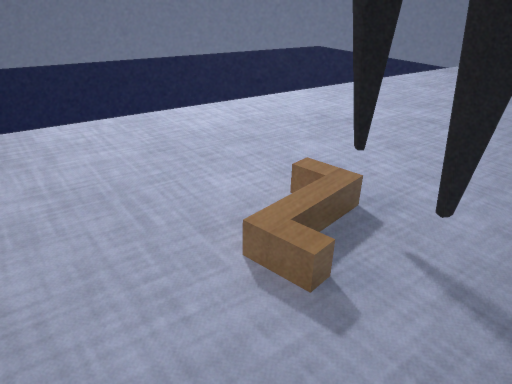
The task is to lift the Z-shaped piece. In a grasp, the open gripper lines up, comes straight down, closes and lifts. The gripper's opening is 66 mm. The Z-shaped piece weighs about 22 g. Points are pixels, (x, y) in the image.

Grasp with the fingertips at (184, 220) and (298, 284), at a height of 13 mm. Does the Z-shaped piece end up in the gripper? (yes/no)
no
